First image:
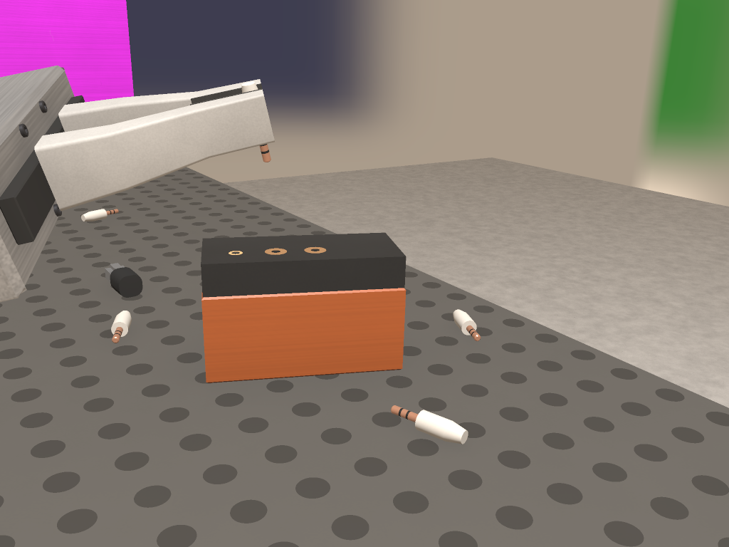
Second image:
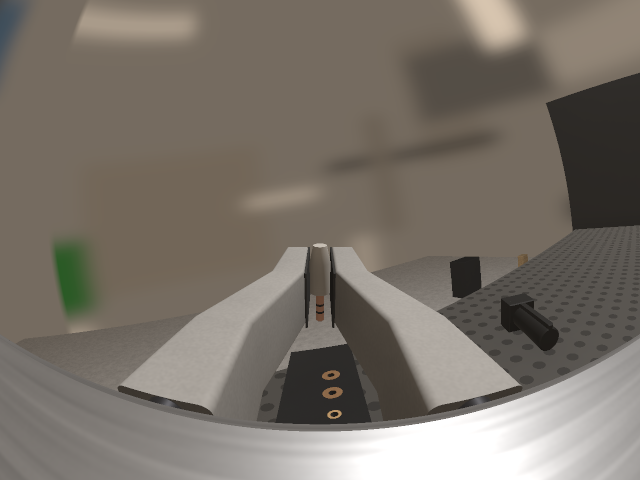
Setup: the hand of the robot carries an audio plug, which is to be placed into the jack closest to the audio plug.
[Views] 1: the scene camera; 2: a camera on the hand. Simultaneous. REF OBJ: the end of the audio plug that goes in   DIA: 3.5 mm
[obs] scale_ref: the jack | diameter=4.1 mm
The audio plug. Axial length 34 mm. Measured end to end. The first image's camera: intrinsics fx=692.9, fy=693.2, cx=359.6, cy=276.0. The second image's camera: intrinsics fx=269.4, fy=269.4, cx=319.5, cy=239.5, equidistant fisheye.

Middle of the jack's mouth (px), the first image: (275, 251)
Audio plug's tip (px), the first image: (267, 161)
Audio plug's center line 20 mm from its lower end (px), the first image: (256, 116)
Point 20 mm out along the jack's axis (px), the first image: (275, 208)
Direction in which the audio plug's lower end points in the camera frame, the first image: [0.17, 0.85, 0.50]
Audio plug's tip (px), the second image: (319, 320)
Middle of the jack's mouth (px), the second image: (332, 392)
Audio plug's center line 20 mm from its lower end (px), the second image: (319, 278)
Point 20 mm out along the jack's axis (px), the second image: (326, 359)
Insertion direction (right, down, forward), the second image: [0.17, 0.99, 0.03]
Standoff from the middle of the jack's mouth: 41.1 mm
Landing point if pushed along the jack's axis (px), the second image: (334, 395)
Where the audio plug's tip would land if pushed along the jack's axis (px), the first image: (269, 252)

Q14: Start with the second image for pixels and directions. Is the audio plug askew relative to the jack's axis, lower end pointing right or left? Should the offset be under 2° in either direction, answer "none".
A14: Left

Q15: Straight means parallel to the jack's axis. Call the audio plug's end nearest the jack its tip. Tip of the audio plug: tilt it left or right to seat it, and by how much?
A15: Right by 9°

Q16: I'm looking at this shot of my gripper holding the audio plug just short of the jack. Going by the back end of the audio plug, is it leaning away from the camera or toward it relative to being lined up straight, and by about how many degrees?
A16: Toward the camera, 13°

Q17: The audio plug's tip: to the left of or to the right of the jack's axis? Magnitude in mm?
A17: 0.5 mm right

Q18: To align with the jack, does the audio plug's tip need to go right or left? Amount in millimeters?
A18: 0.5 mm left

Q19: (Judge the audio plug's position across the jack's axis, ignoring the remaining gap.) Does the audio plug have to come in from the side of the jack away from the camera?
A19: No

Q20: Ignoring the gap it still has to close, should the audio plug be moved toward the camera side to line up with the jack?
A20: No

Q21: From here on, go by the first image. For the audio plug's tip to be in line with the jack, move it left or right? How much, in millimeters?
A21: 2.9 mm right

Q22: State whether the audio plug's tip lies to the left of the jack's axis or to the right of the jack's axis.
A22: Left
